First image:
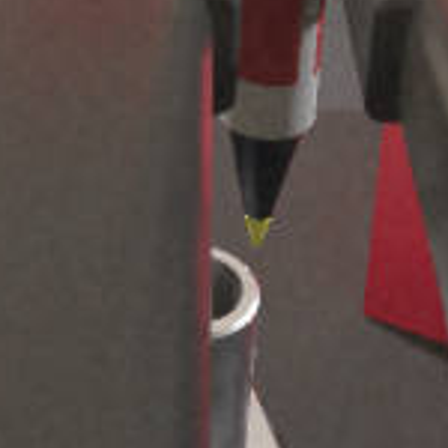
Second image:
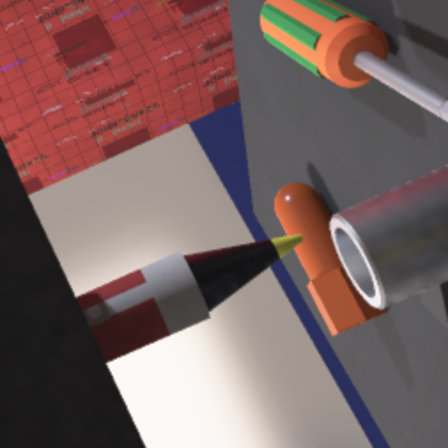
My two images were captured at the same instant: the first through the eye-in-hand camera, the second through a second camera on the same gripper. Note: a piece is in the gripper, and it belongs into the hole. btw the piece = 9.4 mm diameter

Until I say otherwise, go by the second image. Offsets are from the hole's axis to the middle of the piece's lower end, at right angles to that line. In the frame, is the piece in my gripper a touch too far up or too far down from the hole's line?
up
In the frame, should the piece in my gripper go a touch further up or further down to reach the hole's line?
down
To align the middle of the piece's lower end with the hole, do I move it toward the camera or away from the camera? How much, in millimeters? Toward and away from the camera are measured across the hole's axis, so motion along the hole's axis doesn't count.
Away, 1.9 mm
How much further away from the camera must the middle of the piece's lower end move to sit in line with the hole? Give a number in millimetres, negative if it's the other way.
1.9
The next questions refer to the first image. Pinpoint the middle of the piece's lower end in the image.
(255, 243)
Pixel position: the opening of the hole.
(193, 287)
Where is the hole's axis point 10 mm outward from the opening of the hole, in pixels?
(199, 200)
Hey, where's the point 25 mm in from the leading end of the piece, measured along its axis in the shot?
(274, 14)
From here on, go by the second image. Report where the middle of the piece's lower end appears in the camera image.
(301, 237)
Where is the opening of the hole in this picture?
(354, 262)
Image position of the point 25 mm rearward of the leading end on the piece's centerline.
(120, 316)
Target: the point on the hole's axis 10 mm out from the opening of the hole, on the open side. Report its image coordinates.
(281, 294)
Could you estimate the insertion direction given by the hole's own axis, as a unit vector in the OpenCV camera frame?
[0.91, -0.41, -0.06]
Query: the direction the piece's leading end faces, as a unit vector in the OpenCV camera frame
[0.91, -0.41, -0.06]
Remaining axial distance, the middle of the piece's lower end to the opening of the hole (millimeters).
4.9 mm
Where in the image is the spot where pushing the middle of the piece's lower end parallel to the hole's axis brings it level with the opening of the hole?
(337, 221)
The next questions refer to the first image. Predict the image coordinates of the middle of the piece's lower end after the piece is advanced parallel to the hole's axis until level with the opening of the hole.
(251, 286)
